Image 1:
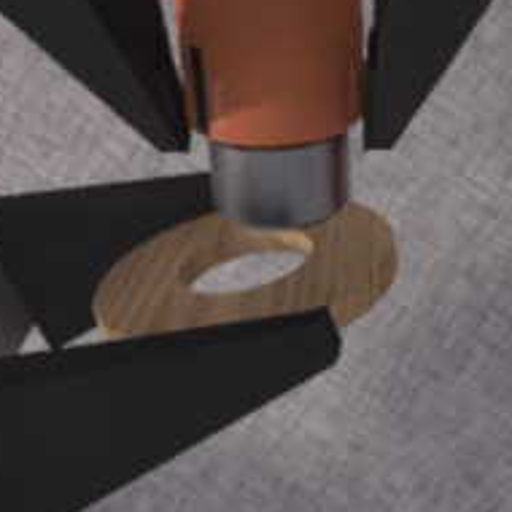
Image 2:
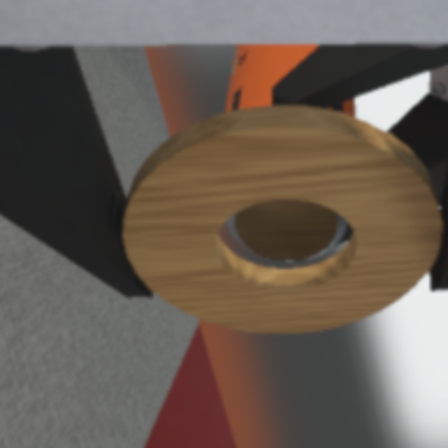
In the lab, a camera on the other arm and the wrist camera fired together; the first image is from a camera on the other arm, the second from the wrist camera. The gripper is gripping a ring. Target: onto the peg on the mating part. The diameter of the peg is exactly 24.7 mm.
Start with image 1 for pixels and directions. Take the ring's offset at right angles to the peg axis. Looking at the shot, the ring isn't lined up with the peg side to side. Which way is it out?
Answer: Left
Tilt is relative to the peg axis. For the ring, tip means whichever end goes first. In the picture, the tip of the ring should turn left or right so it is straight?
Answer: right
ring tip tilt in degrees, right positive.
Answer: -7.9
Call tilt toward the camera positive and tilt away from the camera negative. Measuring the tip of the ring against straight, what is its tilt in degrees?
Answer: -3.6°
